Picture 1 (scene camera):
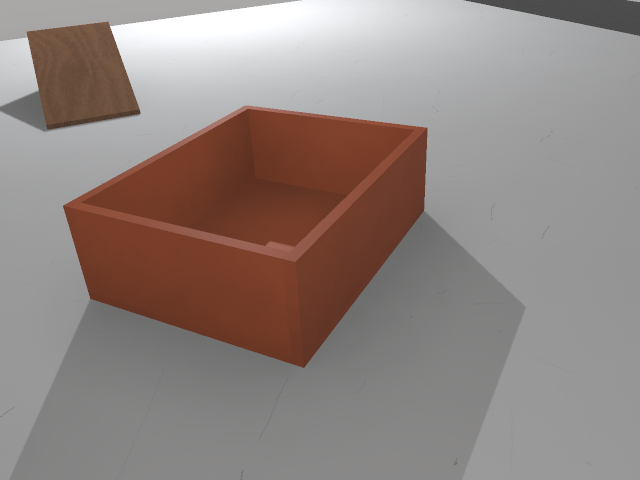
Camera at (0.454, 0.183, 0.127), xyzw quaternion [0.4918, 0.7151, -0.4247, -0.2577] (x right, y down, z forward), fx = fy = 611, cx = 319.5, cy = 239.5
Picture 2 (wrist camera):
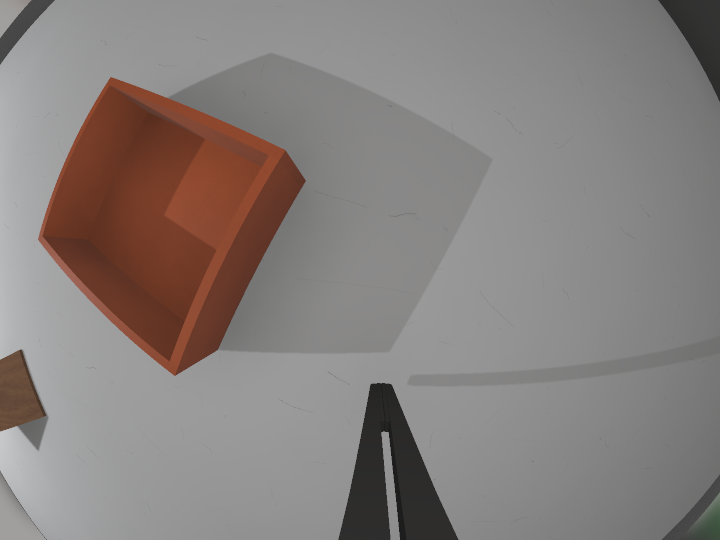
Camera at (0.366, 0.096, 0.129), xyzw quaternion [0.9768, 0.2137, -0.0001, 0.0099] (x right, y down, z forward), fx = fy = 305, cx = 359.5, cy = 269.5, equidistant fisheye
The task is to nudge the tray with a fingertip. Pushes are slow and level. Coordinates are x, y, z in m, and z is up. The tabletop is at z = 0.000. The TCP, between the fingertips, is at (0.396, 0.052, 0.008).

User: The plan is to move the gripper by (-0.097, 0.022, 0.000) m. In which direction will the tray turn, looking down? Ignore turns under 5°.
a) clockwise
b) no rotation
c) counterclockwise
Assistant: b

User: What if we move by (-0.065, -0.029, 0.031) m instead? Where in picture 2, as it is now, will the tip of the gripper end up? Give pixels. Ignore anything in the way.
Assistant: (189, 406)
